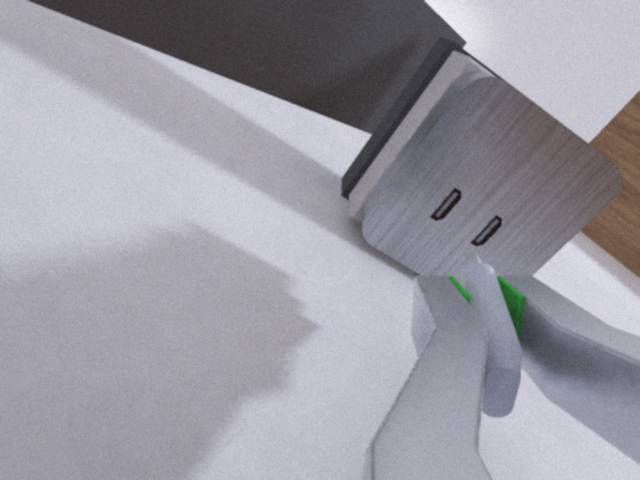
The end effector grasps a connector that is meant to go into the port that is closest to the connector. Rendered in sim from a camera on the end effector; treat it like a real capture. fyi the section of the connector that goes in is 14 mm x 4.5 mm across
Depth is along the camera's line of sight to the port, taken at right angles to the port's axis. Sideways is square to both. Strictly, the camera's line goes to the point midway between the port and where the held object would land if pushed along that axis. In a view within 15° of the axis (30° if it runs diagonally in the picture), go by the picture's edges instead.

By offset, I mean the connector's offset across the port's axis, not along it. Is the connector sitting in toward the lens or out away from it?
out
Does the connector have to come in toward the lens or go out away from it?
in
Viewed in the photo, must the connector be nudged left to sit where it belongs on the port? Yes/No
No
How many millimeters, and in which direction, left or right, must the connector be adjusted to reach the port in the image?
3.1 mm, right
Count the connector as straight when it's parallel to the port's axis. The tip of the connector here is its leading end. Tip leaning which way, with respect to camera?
Away from the camera.
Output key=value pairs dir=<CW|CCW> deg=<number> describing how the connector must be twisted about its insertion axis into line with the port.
dir=CW deg=32
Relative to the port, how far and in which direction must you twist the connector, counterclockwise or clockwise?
Twist it 32° clockwise.
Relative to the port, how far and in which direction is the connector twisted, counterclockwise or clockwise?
It's twisted 32° counterclockwise.
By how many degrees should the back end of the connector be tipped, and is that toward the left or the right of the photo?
6°, toward the right.
